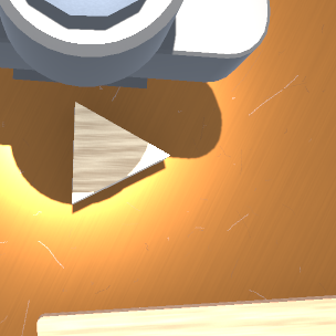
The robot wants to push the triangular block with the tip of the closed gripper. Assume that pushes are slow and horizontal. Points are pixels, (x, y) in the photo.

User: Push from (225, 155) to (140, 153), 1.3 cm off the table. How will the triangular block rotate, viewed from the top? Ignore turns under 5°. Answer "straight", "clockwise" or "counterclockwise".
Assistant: straight
